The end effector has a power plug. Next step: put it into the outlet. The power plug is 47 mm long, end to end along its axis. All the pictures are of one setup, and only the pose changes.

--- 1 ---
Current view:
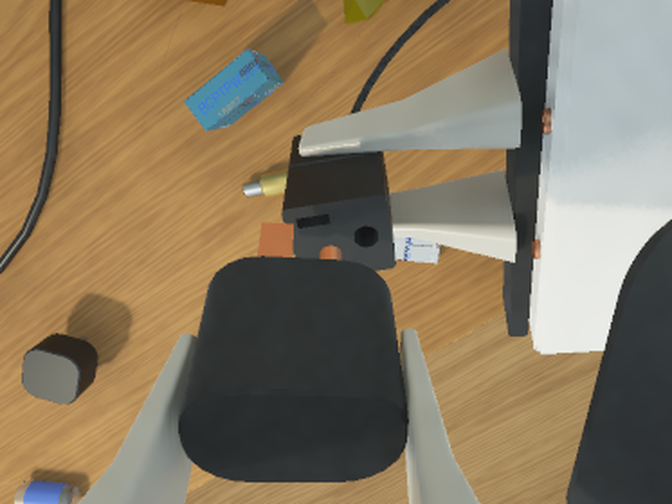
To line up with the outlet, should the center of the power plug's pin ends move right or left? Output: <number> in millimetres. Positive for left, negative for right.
-8.3
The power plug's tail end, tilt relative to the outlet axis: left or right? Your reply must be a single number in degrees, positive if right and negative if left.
2
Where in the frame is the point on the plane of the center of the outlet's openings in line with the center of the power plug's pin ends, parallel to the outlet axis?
(305, 221)

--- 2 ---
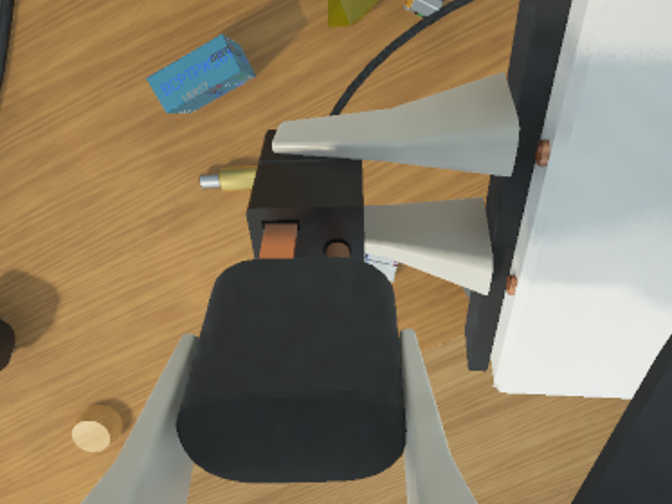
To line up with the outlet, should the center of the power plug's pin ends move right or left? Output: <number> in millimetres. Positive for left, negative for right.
0.2
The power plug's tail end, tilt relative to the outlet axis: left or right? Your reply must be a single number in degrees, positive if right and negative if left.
0
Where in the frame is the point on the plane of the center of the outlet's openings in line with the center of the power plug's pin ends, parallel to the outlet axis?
(310, 250)

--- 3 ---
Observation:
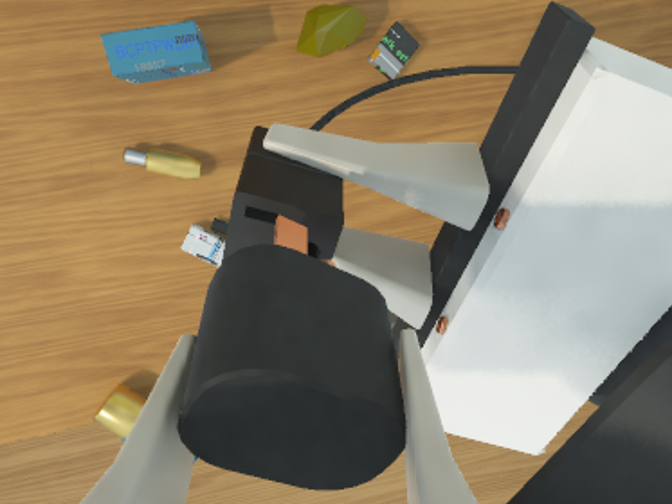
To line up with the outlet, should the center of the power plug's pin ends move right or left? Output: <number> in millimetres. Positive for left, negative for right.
4.4
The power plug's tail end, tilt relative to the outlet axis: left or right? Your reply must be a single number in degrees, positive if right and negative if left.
2
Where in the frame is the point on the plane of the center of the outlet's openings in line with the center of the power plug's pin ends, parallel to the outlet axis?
(301, 242)

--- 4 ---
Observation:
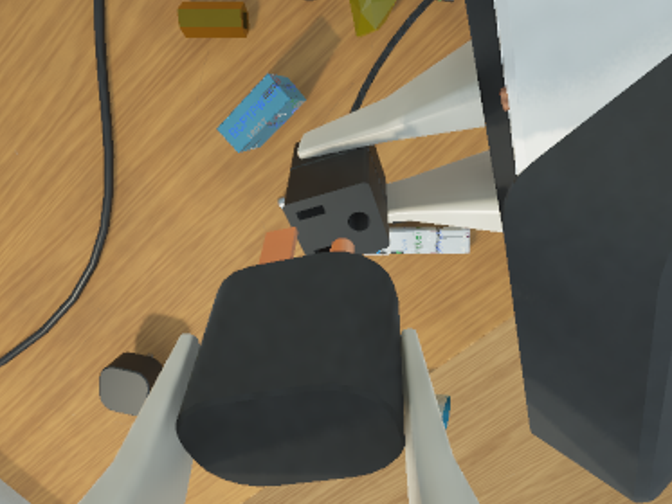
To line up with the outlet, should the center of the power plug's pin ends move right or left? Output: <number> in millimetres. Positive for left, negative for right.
-4.7
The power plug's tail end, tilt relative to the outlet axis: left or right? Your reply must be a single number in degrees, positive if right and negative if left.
-1
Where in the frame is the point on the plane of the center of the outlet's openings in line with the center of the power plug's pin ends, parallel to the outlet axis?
(322, 182)

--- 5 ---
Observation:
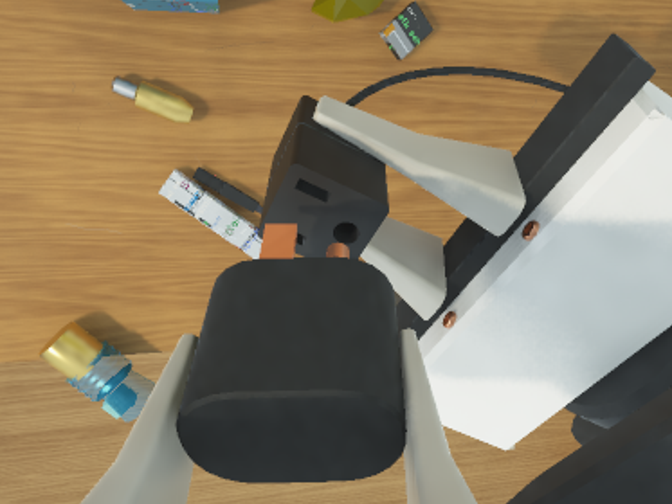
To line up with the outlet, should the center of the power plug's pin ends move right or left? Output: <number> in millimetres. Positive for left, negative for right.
-2.2
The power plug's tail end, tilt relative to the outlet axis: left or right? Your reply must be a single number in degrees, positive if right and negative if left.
0
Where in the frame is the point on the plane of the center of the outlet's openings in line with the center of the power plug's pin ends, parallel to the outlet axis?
(312, 225)

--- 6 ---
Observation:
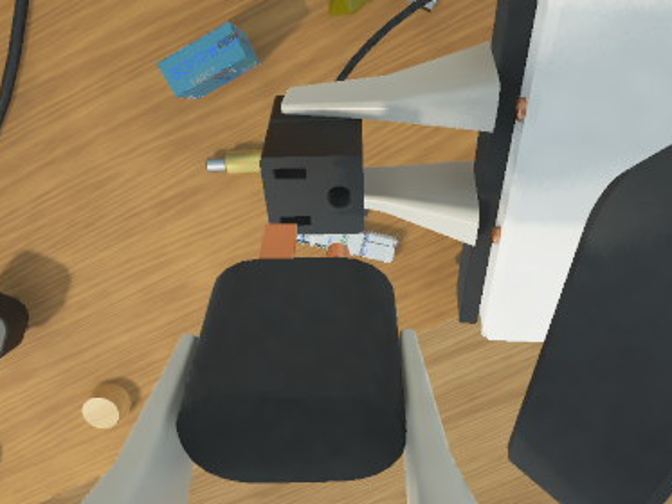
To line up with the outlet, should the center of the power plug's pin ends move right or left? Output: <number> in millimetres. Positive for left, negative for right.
0.0
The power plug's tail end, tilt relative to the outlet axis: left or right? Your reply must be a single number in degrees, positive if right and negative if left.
0
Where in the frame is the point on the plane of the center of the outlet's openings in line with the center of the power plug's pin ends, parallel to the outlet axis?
(314, 197)

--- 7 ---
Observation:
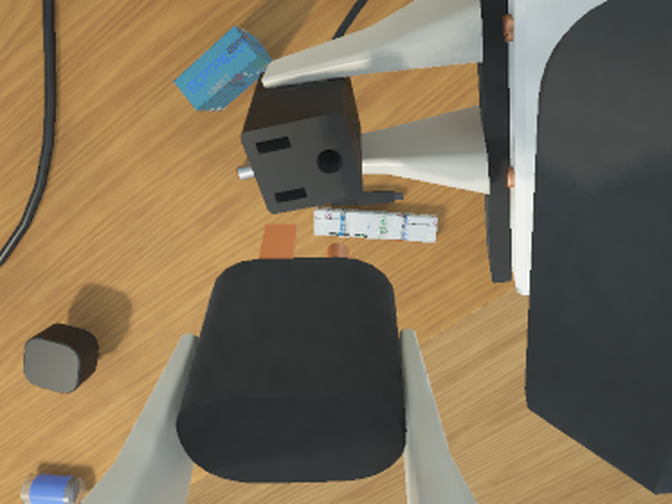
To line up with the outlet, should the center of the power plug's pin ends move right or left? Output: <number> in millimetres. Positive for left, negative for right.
3.1
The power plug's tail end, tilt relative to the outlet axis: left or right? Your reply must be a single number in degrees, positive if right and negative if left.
0
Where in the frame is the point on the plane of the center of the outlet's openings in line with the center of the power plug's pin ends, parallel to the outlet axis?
(314, 198)

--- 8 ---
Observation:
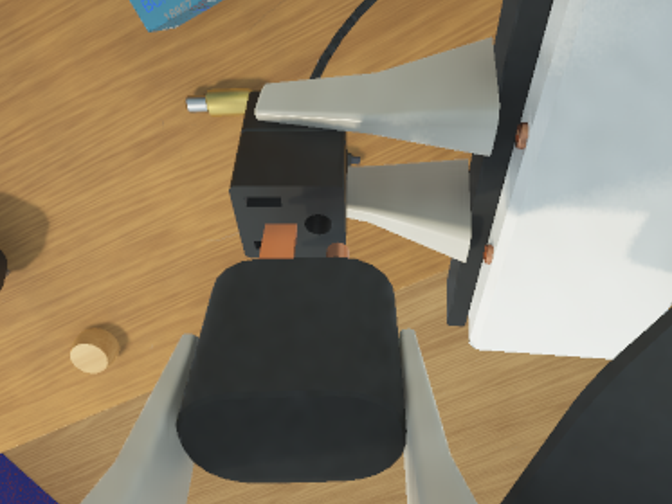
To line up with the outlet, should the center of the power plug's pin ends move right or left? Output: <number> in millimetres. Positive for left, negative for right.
4.4
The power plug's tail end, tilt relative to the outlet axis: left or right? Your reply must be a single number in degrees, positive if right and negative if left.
-1
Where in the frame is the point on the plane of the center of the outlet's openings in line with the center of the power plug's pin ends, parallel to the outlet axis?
(311, 226)
